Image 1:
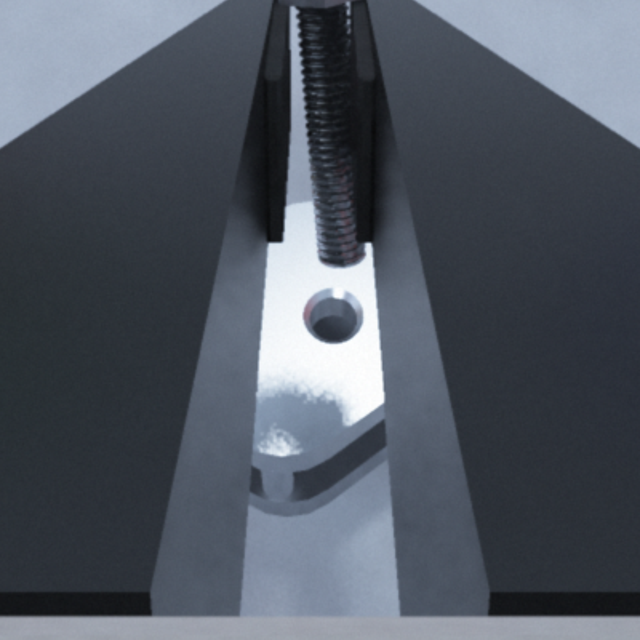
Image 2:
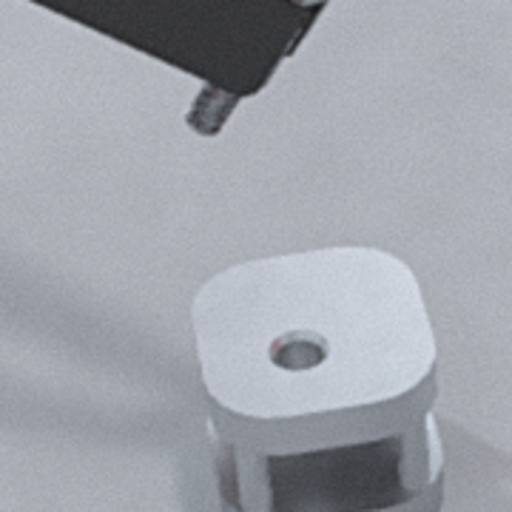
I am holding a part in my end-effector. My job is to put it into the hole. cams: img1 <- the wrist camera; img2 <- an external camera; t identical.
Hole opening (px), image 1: (333, 315)
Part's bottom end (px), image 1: (342, 257)
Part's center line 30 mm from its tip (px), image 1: (322, 17)
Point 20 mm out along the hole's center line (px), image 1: (334, 253)
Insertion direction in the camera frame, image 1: [0.00, 0.61, 0.79]
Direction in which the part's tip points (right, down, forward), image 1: [0.08, 0.93, 0.35]
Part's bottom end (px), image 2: (202, 122)
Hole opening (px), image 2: (299, 350)
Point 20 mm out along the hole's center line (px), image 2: (288, 251)
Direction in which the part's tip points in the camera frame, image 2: [-0.43, 0.60, 0.68]
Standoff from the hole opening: 41.3 mm
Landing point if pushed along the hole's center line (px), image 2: (230, 333)
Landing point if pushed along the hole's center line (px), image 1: (337, 390)

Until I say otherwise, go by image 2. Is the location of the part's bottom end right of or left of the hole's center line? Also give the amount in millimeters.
Left, 10.5 mm

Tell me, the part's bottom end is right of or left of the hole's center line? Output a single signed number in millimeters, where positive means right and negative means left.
-10.5

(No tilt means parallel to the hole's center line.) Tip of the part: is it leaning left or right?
Left.

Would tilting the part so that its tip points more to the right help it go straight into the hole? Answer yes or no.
yes

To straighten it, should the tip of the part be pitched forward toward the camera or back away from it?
The tip should be pitched forward toward the camera.

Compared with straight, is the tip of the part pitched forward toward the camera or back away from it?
The tip is pitched back away from the camera.

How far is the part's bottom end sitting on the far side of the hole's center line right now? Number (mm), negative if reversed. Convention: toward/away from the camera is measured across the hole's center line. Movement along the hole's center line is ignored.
6.1

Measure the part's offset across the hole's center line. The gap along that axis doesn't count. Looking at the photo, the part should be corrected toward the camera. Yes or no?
Yes

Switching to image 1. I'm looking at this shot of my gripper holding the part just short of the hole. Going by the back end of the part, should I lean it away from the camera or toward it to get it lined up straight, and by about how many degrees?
Toward the camera, 32°

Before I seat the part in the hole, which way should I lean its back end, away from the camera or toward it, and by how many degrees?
Toward the camera, by 32 degrees.

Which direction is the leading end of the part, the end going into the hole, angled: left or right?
right

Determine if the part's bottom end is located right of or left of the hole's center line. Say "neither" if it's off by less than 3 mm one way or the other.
neither

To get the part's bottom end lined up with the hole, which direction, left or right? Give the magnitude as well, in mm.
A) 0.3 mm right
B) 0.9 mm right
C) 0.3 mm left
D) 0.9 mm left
D
